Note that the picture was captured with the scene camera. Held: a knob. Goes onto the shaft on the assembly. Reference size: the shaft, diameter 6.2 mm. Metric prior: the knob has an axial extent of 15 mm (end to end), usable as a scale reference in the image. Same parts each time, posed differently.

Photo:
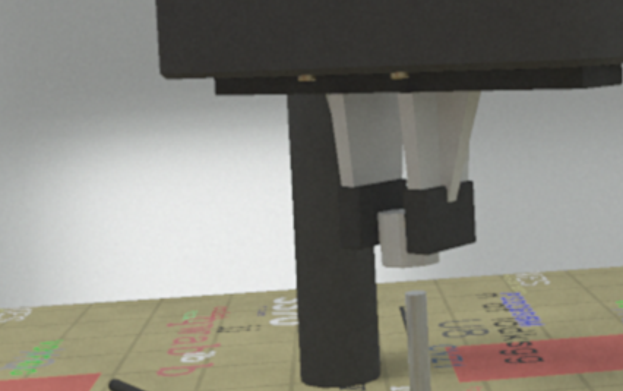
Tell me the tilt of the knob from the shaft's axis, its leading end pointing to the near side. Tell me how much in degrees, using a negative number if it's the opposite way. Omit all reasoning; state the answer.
+3

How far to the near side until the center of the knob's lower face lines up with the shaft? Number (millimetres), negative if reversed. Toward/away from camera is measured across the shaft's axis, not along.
+0.9

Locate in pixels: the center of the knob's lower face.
[410, 264]

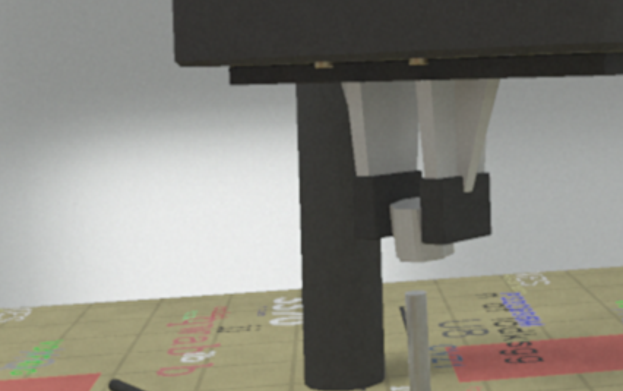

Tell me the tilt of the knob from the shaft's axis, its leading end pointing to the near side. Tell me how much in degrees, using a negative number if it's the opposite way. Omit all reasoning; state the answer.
-4

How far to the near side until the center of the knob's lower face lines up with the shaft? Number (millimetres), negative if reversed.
-2.6

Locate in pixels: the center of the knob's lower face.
[425, 255]

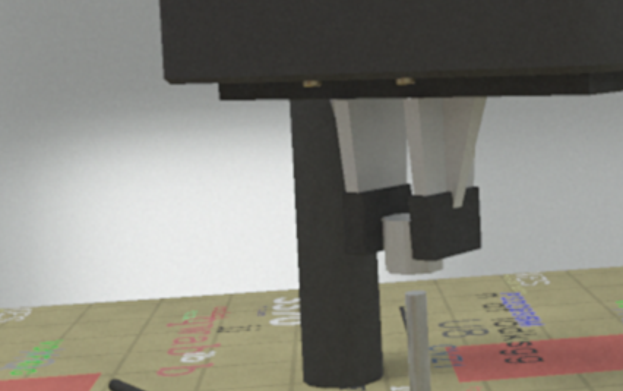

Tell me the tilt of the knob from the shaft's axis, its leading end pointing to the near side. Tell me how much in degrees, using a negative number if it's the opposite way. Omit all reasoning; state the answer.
0

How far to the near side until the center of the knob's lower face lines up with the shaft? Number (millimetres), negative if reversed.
0.0

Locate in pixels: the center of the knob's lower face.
[414, 270]

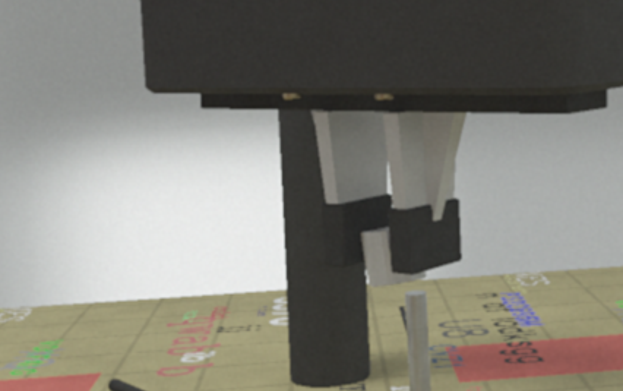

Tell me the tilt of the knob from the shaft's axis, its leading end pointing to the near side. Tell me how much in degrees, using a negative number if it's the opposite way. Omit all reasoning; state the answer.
+5

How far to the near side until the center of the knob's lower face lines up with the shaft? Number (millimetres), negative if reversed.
+0.5

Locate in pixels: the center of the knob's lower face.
[397, 281]

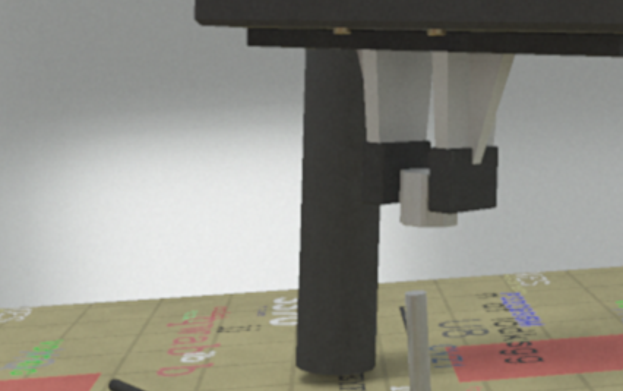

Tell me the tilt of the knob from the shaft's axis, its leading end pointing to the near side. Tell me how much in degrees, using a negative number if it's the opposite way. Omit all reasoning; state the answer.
0

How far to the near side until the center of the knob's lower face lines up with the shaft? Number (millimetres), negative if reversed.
+4.3

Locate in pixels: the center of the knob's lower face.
[428, 224]

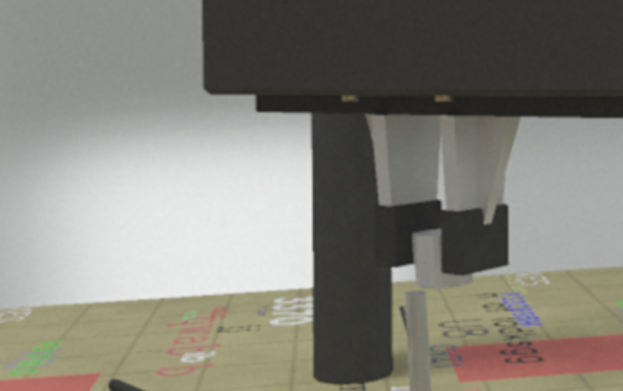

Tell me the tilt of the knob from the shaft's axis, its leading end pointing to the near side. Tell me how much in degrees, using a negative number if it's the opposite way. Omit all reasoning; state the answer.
+2

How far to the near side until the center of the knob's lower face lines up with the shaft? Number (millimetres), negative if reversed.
+7.8

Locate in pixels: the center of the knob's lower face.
[444, 284]

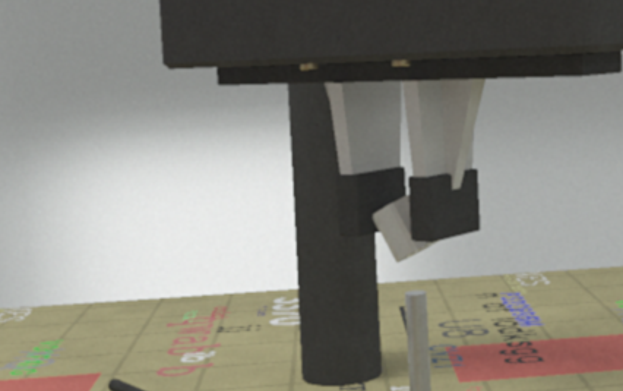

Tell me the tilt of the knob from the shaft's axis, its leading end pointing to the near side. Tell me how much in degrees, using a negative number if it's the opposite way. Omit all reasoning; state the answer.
+12

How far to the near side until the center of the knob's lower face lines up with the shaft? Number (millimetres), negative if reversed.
+2.7

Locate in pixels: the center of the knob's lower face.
[422, 249]
